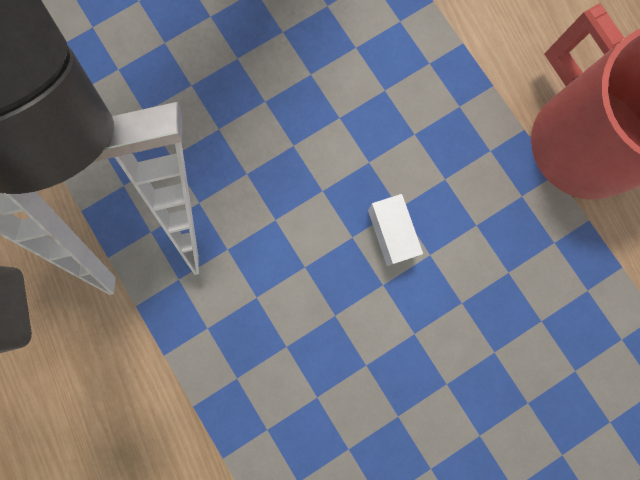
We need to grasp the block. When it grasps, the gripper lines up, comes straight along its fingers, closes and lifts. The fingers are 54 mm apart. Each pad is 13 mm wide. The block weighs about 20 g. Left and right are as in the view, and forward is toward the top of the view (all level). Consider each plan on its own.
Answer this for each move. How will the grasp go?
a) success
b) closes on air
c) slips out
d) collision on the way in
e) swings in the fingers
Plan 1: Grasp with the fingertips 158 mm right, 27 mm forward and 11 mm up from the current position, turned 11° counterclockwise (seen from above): a
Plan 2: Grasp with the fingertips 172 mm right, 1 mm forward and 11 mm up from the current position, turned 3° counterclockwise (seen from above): b
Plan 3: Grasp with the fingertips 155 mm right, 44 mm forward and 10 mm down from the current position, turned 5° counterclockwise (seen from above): a
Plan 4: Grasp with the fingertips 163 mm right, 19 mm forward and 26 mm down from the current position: d
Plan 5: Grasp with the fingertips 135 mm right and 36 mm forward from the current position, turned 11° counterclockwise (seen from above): d
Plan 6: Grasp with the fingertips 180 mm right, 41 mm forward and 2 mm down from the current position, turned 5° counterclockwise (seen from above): d
